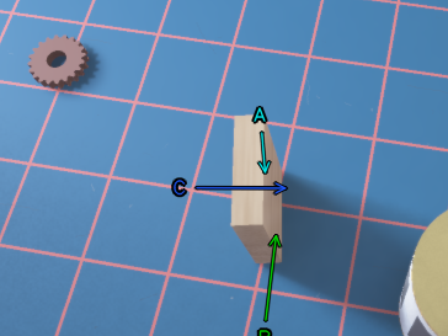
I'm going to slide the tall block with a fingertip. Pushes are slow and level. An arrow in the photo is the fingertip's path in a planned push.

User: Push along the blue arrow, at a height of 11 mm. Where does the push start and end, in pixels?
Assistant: From [196, 187] to [285, 188]

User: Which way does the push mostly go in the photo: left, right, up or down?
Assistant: right

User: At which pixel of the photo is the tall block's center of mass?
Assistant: [259, 194]

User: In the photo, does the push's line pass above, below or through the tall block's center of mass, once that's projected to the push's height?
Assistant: Above it

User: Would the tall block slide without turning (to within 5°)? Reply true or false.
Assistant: false
